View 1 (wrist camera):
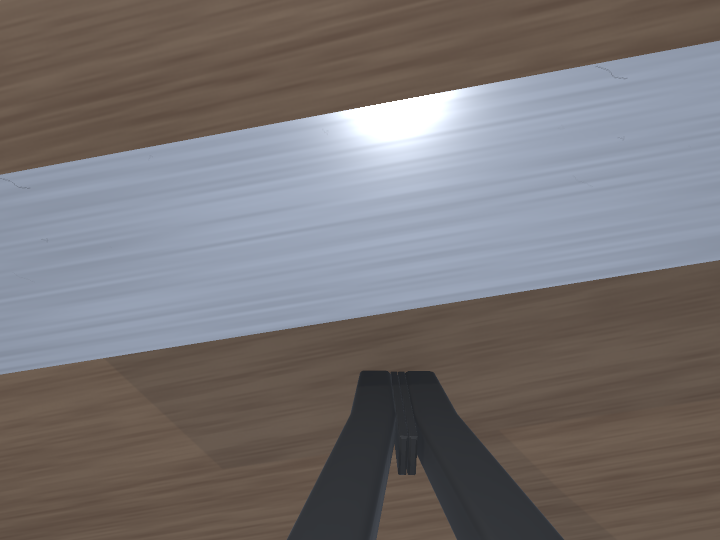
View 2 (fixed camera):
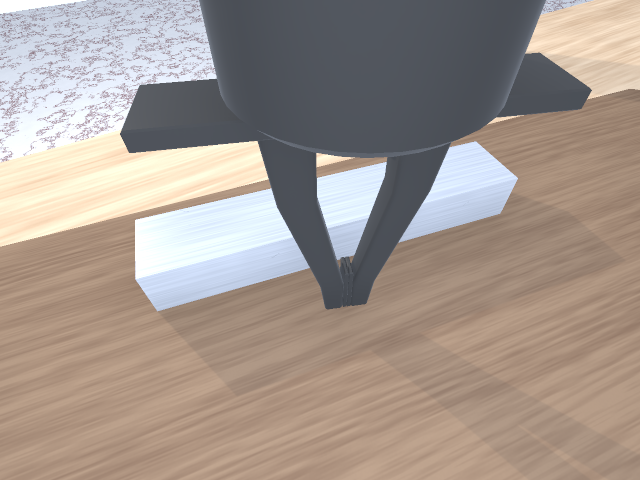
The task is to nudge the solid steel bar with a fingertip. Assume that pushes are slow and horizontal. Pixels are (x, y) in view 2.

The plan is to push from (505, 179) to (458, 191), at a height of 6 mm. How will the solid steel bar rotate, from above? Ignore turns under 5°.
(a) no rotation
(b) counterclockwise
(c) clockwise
a
